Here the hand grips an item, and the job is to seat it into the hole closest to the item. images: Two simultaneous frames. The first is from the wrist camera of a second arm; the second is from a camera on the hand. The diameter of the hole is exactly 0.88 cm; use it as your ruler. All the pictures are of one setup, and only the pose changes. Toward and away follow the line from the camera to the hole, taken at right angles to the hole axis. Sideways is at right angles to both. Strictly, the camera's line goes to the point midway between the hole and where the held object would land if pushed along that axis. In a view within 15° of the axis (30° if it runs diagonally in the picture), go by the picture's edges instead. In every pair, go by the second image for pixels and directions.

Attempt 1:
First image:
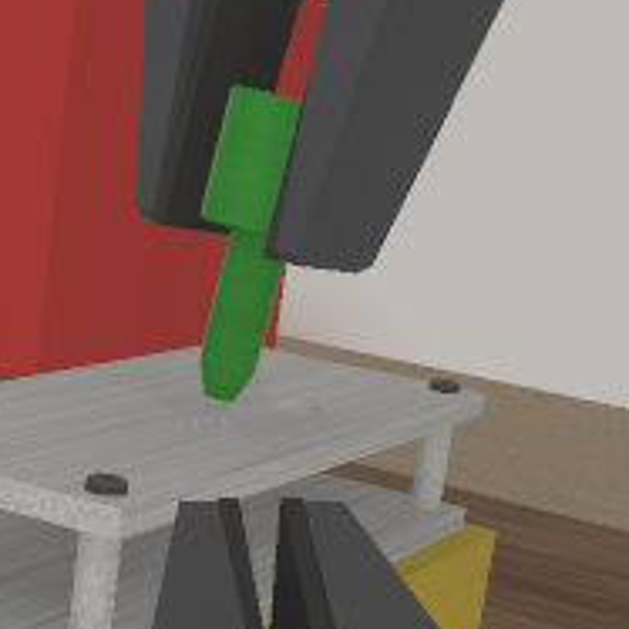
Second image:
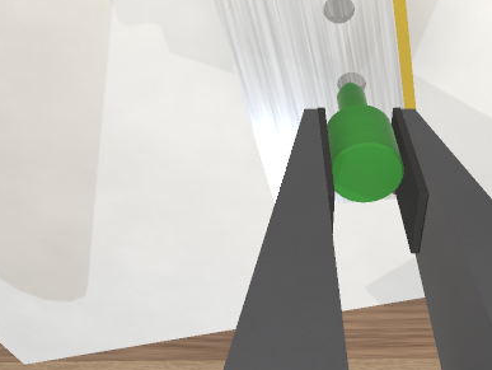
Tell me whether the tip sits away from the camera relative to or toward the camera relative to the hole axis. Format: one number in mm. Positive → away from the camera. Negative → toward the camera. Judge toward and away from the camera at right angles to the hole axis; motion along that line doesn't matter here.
-1.1

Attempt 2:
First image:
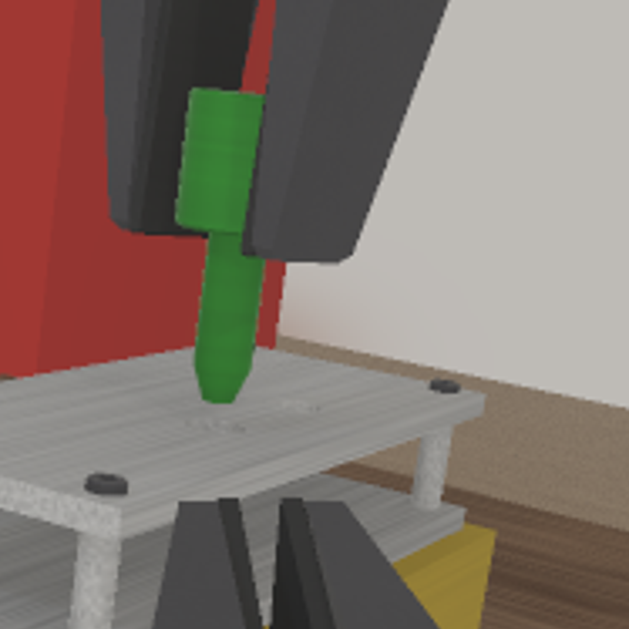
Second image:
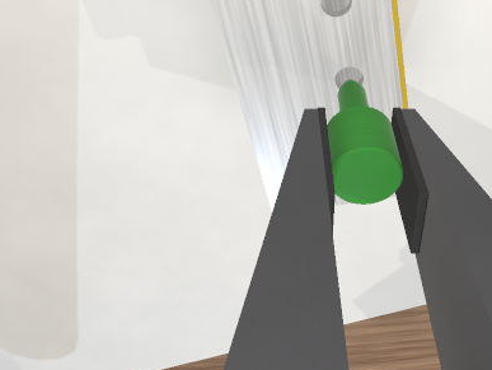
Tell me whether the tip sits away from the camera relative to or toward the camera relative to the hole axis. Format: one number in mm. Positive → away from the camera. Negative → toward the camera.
0.0

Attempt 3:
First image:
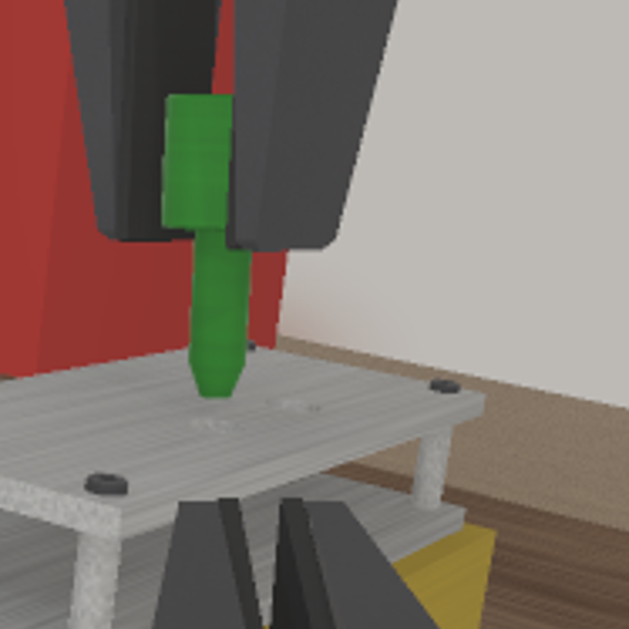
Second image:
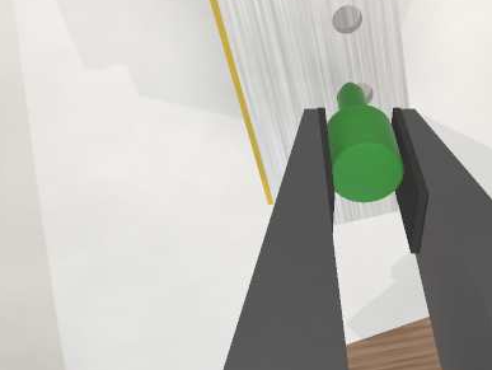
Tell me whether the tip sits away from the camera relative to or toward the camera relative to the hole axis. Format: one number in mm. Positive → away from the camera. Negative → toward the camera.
-5.5

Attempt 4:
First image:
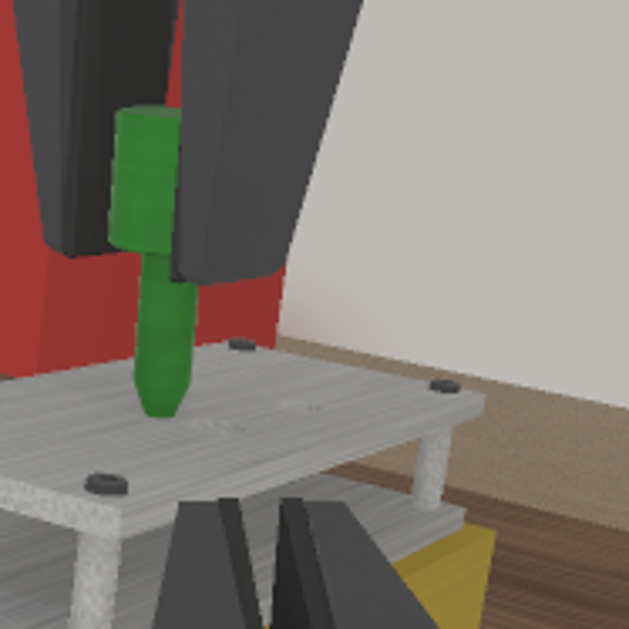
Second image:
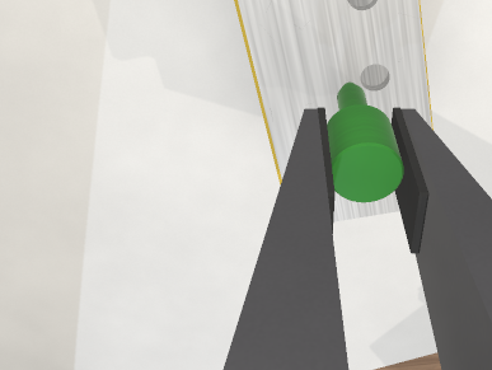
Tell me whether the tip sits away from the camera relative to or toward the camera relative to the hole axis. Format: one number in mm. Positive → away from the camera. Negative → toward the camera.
1.0
